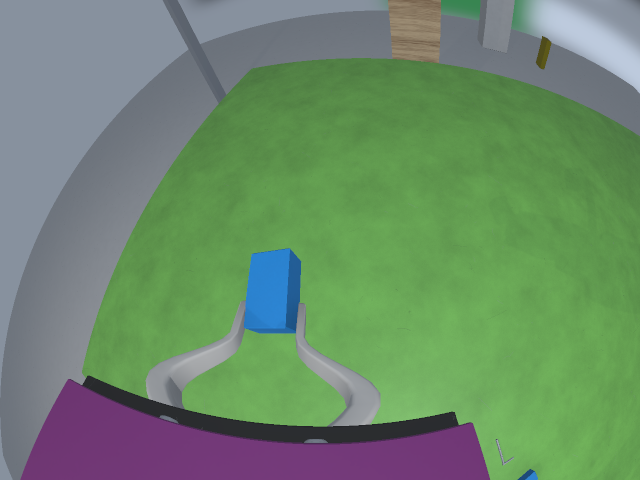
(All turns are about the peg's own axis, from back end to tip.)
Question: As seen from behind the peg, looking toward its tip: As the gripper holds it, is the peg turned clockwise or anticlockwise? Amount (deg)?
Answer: 19° anticlockwise
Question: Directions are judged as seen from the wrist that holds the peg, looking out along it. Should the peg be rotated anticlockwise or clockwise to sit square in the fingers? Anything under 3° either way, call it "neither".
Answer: clockwise
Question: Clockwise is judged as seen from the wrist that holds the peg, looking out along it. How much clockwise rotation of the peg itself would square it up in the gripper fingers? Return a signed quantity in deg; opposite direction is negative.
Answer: 19
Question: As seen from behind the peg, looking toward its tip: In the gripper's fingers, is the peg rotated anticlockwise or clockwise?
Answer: anticlockwise
